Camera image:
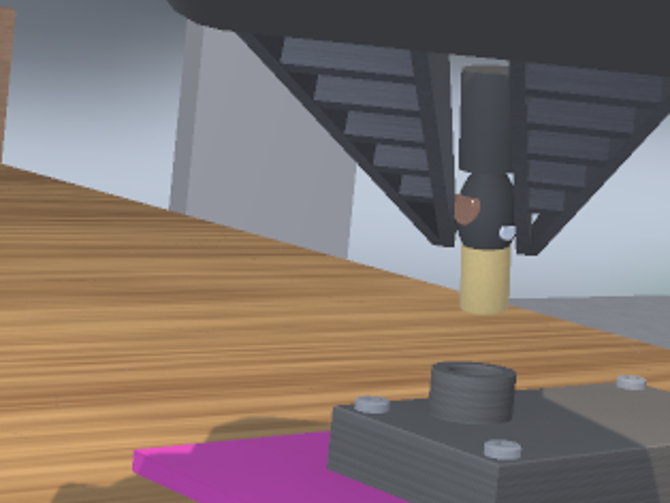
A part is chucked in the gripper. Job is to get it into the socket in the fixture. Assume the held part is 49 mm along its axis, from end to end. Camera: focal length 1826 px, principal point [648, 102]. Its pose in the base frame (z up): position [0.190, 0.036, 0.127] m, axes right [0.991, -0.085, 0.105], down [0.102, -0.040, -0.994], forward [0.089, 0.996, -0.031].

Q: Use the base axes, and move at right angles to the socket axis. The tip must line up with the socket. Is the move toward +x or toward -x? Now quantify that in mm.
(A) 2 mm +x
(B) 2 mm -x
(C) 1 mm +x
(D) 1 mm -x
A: D
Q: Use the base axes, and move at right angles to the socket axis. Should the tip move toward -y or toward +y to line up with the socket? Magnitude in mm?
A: Hard to tell from this view: somewhere between 10 mm -y and 0 mm. I'd look again from closer, or from another side.
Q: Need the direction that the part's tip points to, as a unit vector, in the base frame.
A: [0.07, 0.12, -0.99]
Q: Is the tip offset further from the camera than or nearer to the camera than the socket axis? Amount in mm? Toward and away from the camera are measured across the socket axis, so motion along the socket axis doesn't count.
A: Can't tell exactly from this view: somewhere between 1 mm further and 12 mm further. A closer look or another angle would help.
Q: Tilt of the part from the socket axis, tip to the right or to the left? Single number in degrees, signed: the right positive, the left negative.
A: 4
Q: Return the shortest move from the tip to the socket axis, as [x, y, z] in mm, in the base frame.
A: [-0.7, -4.4, 0.0]
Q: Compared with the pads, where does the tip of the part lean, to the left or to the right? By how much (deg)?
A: 3° right
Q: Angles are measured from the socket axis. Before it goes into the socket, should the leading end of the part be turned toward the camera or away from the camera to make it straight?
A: toward
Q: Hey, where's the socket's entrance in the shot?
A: [474, 369]
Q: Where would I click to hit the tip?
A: [484, 308]
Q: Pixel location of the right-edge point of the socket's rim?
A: [500, 372]
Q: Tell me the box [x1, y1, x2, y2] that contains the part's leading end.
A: [460, 301, 507, 314]
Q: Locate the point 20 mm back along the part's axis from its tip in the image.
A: [487, 212]
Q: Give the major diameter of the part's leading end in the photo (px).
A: 47
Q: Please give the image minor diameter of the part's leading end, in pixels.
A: 13
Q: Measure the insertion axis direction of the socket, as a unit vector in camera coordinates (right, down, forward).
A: [-0.10, 0.99, 0.03]
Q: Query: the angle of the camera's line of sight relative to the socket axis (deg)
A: 79
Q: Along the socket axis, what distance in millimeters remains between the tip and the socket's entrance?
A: 12 mm
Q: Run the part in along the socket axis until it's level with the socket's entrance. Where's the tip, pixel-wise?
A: [478, 365]
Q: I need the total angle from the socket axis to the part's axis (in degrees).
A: 8
